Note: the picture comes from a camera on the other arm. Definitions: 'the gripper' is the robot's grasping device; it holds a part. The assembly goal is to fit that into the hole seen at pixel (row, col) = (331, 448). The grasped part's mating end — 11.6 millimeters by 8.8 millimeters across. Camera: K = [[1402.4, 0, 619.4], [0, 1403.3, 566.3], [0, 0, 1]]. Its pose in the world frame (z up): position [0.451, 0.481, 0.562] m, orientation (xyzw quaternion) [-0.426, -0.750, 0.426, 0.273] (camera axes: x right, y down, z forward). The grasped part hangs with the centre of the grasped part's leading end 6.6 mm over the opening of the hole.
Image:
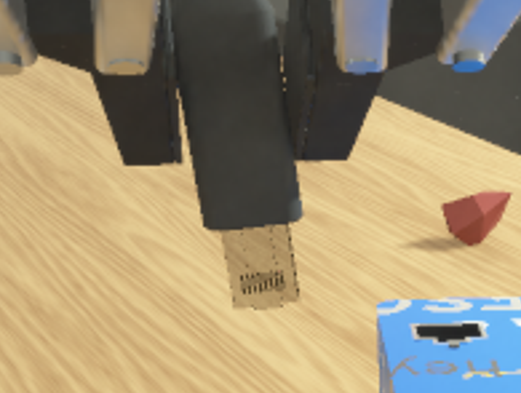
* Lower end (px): (266, 300)
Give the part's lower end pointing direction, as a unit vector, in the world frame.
[-0.05, 0.06, -1.00]
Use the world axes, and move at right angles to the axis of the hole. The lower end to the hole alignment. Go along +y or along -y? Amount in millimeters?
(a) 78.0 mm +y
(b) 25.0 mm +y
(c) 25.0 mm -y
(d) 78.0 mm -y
b
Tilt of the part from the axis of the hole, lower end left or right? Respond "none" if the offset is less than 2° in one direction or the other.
Right
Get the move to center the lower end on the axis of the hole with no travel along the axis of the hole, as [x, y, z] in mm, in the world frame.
[-21.1, 25.0, 0.0]
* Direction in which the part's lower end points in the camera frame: [0.03, 0.86, 0.50]
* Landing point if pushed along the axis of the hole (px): (268, 335)
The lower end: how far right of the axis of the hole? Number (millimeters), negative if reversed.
-32.7
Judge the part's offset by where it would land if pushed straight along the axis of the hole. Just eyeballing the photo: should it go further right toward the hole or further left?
It should go further right.
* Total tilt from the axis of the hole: 5°
